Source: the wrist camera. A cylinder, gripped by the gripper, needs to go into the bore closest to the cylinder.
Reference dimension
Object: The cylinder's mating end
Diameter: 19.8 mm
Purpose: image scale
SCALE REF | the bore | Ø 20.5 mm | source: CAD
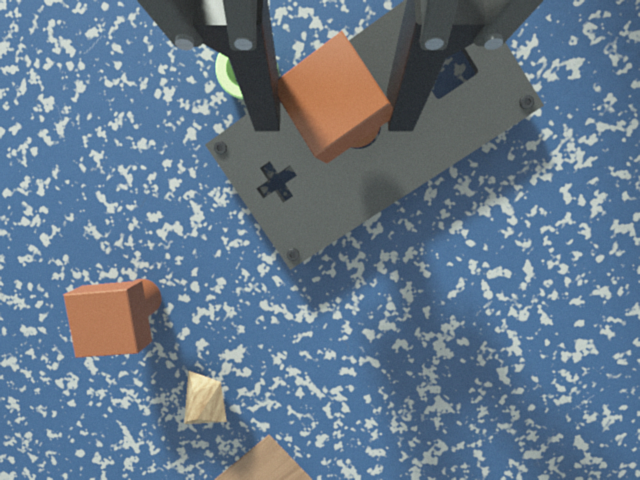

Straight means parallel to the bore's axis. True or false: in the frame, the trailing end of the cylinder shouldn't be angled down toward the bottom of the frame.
False
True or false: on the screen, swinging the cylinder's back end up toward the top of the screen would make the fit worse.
True
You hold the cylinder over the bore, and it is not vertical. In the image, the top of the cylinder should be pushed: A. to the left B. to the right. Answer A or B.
B
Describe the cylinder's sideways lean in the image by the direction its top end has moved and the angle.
Left, 11°
